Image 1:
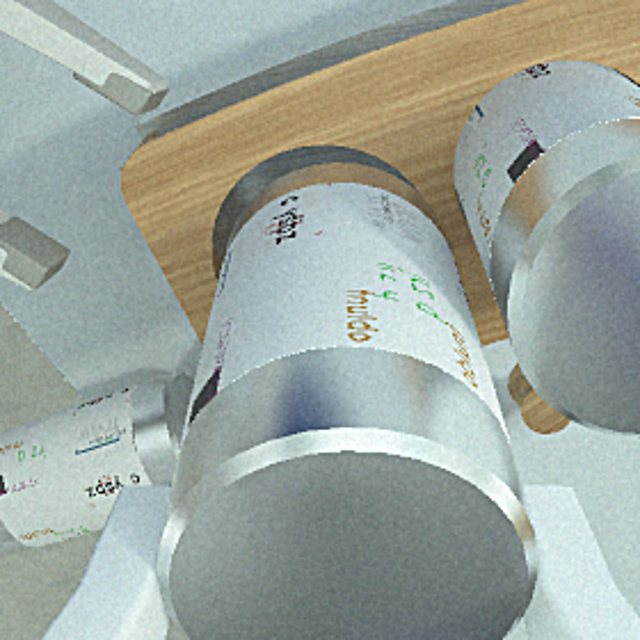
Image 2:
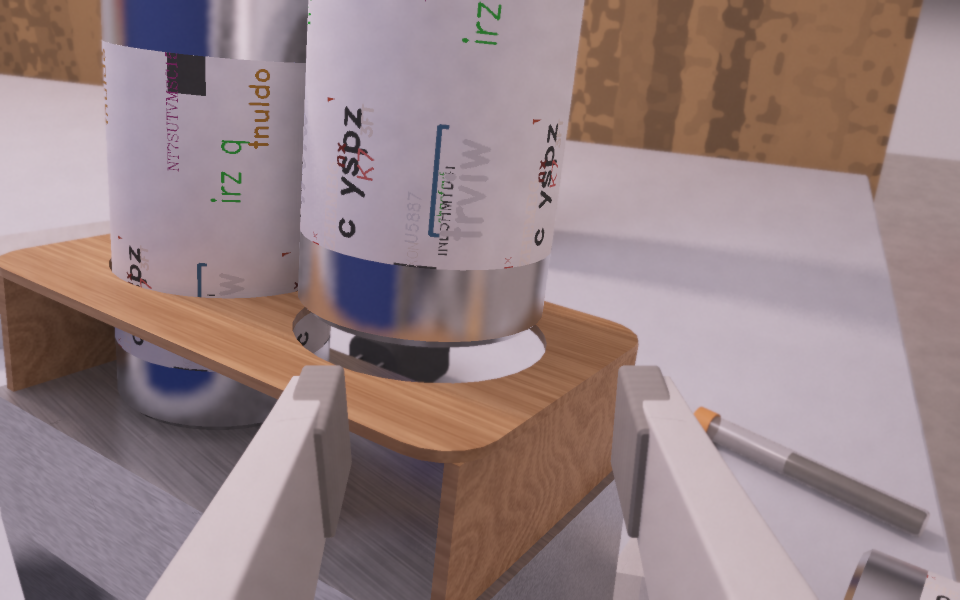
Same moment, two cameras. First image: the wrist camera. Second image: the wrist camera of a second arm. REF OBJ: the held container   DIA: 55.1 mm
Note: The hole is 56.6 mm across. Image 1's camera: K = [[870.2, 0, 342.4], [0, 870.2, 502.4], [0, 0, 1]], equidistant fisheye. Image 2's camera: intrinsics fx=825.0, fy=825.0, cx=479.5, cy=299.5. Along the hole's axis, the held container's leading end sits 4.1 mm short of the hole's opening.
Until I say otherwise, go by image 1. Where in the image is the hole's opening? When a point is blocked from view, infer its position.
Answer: [323, 253]
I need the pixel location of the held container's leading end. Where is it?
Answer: [338, 266]
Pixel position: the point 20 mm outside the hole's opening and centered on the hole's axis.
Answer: [322, 286]
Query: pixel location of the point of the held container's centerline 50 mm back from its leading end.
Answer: [341, 369]
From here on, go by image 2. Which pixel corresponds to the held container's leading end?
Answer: [421, 305]
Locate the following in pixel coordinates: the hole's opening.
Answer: [421, 328]
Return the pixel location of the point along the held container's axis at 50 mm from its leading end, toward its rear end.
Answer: [440, 79]
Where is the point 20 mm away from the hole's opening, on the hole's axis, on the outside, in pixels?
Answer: [428, 243]
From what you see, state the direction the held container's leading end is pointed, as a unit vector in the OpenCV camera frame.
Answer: [-0.10, 0.95, 0.30]
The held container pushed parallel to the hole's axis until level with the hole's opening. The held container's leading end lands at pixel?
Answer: [419, 322]
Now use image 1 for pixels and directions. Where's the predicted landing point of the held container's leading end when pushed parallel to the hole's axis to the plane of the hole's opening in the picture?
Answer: [338, 259]
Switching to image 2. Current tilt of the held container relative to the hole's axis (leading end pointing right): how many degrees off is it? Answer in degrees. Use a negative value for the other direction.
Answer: 0
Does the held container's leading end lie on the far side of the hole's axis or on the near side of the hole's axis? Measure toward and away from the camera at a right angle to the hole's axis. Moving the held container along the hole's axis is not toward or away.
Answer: Far side
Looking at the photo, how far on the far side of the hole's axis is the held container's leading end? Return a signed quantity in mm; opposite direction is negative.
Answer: +4
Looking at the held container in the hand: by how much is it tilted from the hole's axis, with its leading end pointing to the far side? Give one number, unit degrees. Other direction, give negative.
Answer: -1
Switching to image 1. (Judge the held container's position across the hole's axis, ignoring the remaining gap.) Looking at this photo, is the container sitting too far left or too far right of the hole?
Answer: It's sitting too far right.
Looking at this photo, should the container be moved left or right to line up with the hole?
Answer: It should be moved left.
